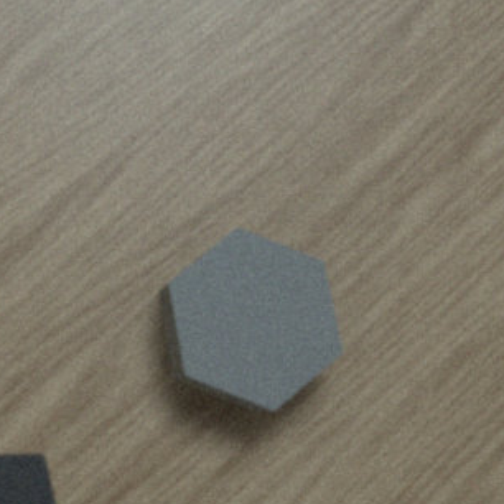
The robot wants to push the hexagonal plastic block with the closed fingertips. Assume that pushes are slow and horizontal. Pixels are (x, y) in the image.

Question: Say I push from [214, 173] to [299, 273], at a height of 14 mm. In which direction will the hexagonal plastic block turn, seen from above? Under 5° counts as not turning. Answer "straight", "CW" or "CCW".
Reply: CW
